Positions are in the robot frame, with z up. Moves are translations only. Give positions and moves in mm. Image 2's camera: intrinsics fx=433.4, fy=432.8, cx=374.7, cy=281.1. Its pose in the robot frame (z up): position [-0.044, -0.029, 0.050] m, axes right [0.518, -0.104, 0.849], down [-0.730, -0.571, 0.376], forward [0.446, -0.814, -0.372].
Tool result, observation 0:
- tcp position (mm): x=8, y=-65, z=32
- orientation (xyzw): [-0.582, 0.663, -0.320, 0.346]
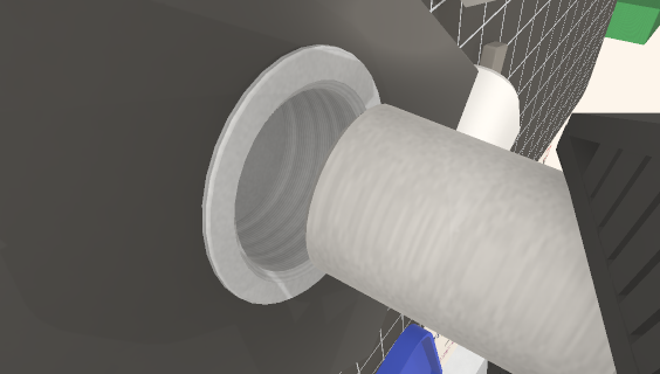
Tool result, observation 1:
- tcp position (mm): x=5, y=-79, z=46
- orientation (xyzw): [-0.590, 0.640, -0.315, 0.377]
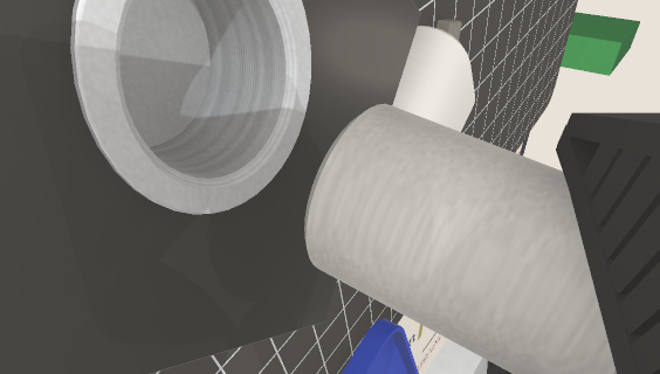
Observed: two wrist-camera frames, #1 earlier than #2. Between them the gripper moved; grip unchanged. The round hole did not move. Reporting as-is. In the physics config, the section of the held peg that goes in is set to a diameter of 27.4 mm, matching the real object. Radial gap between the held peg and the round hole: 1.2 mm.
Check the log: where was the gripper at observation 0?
x=8, y=-65, z=32
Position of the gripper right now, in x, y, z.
x=5, y=-79, z=46
